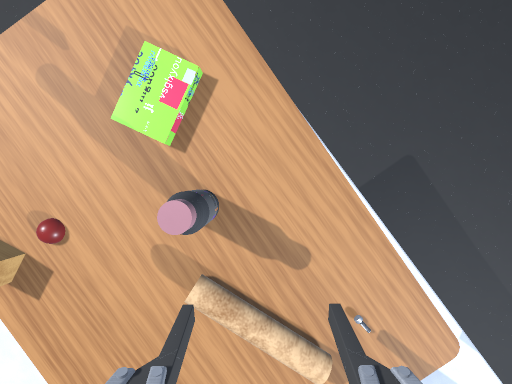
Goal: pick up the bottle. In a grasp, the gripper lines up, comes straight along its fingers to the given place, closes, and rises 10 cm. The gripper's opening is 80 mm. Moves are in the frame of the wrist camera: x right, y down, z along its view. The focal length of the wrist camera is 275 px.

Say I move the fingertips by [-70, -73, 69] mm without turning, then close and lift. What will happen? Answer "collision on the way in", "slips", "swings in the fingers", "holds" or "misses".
slips

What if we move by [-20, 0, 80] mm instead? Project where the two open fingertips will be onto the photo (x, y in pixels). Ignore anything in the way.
[191, 273] and [281, 272]

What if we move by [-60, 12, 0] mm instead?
[93, 332] and [226, 331]

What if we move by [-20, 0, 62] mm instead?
[187, 280] and [284, 279]

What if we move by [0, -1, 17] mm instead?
[200, 300] and [321, 299]
